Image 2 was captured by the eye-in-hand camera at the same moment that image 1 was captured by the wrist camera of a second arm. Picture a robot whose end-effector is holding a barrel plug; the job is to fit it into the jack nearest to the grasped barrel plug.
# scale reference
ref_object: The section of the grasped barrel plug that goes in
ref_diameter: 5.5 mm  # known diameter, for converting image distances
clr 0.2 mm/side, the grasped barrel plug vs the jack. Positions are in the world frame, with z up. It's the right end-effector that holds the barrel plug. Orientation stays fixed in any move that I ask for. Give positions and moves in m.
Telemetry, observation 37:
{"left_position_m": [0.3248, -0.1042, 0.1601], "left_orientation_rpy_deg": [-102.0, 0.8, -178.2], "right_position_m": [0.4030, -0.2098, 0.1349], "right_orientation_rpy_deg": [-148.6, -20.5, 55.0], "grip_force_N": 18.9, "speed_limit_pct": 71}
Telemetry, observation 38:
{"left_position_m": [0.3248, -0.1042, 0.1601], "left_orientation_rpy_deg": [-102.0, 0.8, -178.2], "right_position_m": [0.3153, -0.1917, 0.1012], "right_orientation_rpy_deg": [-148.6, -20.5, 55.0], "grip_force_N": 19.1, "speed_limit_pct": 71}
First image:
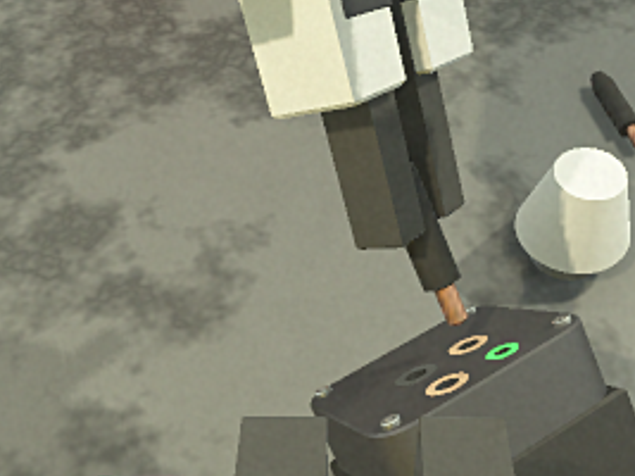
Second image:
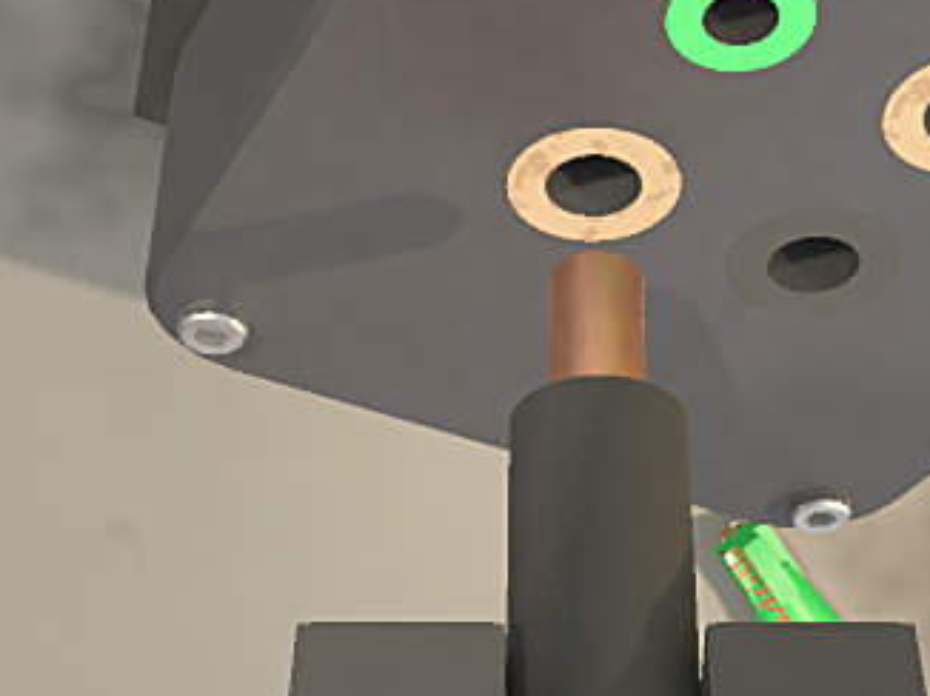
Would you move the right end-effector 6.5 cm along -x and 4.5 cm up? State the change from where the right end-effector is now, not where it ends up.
[-0.0650, 0.0000, 0.0450]

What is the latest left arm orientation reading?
[-102.0, 0.8, -178.2]
